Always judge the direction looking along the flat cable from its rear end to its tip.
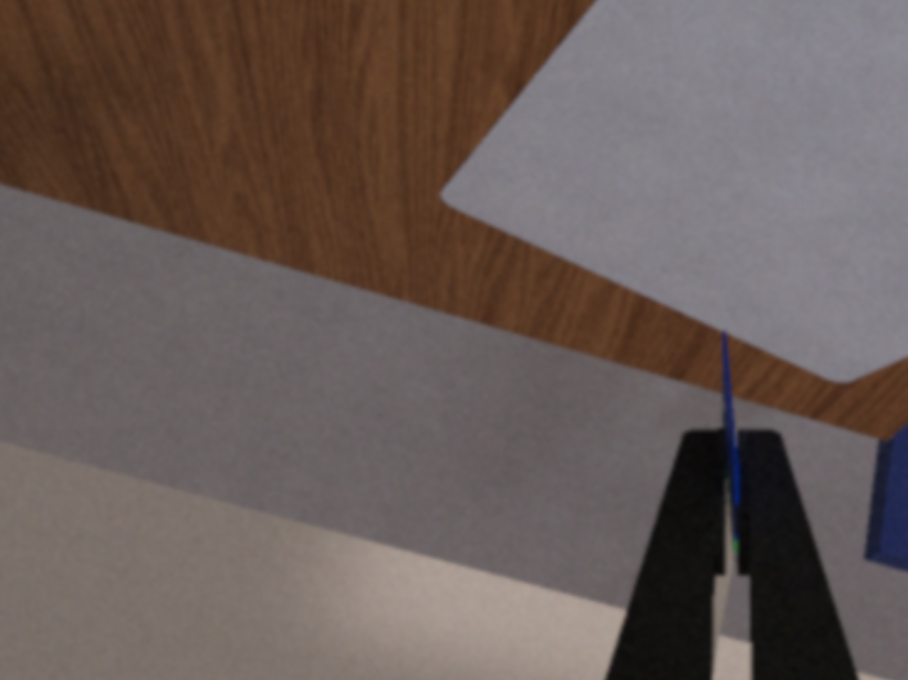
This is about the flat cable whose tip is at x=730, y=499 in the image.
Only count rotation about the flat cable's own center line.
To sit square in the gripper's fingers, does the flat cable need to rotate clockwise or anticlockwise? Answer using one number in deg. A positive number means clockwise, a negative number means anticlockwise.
5
